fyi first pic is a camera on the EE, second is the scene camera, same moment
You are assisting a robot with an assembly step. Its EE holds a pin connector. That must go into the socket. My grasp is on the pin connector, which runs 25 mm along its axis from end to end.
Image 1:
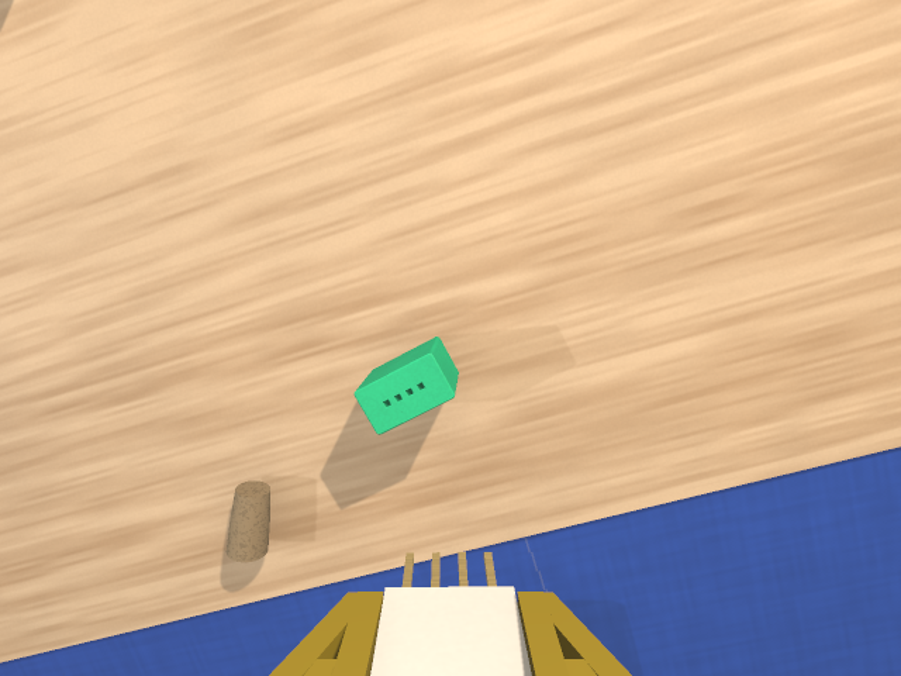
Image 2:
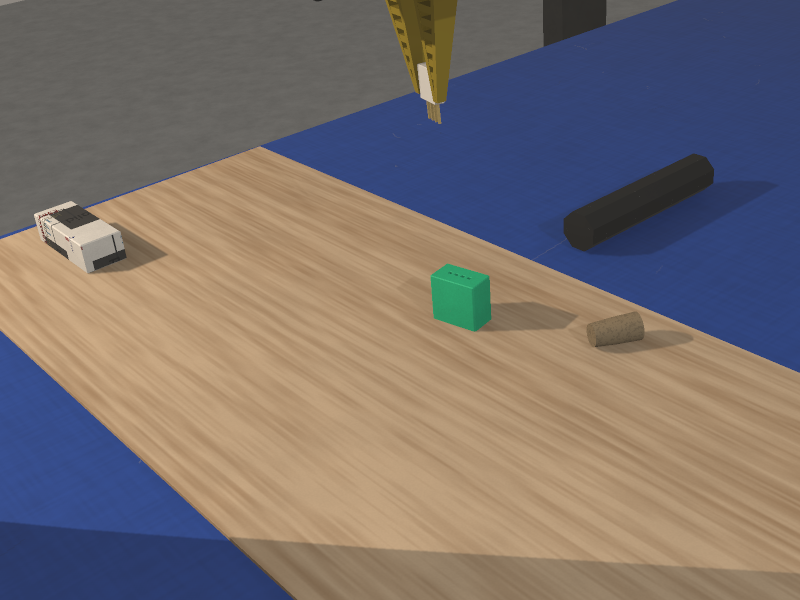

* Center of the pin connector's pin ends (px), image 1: [449, 555]
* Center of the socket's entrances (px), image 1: [403, 395]
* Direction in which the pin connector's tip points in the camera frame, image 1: [-0.01, -0.19, 0.98]
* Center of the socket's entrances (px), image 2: [459, 275]
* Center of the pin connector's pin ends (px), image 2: [434, 120]
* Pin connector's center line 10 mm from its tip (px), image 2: [432, 98]
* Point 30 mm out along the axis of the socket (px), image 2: [456, 216]
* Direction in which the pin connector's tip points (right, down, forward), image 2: [0.12, 0.89, 0.44]
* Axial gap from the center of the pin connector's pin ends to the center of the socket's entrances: 70 mm
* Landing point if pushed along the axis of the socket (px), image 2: [444, 260]
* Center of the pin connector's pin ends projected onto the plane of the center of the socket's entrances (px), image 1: [465, 396]
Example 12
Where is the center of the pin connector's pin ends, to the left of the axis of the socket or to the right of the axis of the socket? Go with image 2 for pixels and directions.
Left
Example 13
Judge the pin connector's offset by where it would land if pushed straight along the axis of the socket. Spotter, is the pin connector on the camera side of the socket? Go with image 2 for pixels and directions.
No
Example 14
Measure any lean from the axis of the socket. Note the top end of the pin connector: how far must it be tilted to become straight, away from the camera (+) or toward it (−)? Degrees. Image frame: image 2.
-3.6°
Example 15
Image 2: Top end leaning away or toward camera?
away
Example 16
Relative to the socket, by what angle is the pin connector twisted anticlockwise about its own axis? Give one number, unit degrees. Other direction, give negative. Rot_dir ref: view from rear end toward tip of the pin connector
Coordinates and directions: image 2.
-28.3
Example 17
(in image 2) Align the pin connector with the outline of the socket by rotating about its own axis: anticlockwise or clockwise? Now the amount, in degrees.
28.3 degrees anticlockwise
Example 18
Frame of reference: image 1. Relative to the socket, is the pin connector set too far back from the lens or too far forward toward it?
Too far forward toward the lens, 5 mm.
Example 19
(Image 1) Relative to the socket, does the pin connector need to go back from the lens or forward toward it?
Back from the lens, 5 mm.
